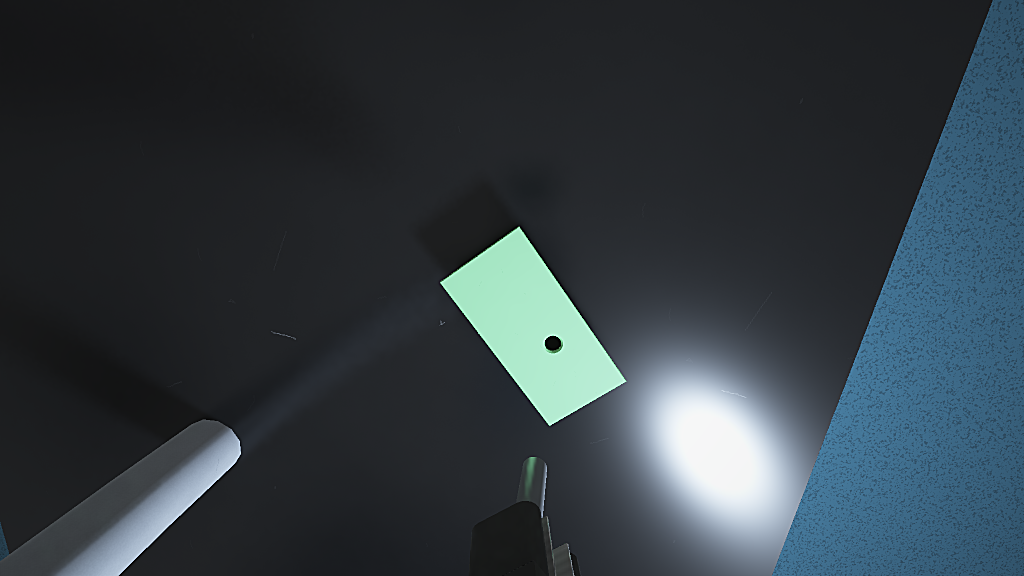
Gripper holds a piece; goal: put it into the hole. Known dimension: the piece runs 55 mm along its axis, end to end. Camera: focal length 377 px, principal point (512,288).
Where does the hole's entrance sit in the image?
(552,344)

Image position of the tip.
(535,466)

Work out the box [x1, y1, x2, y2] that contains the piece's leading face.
[524, 457, 545, 475]

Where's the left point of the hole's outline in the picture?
(544,344)

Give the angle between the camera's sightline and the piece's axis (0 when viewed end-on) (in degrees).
38°

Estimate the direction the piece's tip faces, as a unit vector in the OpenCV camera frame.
[0.15, -0.22, 0.96]

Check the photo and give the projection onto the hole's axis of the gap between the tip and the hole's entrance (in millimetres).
88 mm

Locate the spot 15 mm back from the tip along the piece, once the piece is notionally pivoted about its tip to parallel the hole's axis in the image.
(535,499)

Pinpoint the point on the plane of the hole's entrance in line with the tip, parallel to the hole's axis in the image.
(533,359)

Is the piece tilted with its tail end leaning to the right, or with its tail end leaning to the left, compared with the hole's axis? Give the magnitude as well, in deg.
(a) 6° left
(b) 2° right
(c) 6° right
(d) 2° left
a

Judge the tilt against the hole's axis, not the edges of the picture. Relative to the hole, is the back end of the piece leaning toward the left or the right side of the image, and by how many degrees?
Toward the left side, 6 degrees

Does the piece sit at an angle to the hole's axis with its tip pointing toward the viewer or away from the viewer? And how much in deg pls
Away, 3°

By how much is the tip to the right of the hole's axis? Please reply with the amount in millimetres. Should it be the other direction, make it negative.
-12

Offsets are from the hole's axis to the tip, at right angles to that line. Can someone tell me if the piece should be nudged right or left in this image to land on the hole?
It should be nudged right.

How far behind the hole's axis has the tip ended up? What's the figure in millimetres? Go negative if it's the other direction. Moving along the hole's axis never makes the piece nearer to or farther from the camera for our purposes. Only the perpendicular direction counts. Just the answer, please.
+9

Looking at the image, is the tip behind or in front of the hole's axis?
Behind
